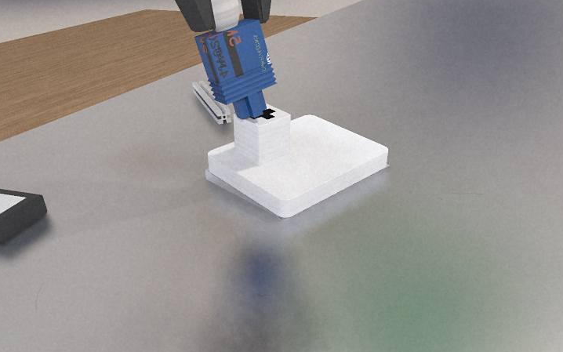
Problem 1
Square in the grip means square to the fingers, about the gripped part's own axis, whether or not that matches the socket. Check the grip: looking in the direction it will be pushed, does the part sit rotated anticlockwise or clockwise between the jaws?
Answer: It sits rotated clockwise between the jaws.

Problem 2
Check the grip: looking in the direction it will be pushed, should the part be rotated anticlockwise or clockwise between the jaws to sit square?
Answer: It should be rotated anticlockwise between the jaws.

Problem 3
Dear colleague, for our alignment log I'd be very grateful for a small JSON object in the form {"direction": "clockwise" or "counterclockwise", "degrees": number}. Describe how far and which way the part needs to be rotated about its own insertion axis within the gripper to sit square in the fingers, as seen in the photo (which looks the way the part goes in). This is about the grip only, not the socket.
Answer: {"direction": "counterclockwise", "degrees": 13}

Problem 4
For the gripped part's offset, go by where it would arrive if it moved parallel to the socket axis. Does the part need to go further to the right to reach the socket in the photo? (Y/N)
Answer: Y

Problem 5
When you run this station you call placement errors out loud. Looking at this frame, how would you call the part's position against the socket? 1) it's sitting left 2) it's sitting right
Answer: 1

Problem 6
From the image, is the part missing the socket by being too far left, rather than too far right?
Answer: Yes

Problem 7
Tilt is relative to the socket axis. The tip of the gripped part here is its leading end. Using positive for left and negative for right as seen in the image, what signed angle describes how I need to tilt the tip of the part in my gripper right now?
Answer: 15°

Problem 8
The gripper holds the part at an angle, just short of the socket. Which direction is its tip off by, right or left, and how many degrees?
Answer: Right, 15 degrees

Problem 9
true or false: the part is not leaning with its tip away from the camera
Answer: true

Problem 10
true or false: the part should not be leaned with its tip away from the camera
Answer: false

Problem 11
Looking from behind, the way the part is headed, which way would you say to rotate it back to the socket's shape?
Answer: Counterclockwise.

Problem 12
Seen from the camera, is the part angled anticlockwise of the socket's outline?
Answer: No

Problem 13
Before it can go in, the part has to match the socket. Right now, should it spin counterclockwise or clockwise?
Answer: counterclockwise

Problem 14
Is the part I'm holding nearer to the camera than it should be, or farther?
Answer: It's nearer than it should be.

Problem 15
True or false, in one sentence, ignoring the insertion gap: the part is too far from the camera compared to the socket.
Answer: False, it is not too far from the camera.

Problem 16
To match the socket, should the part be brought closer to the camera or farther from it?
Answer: Farther
